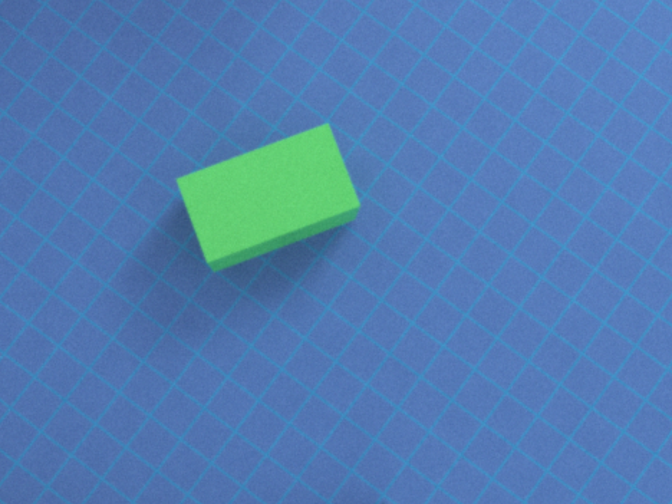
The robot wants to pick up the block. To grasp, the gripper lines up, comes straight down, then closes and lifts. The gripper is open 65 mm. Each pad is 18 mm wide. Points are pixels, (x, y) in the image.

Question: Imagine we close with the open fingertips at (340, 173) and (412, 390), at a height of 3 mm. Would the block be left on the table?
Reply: Yes.
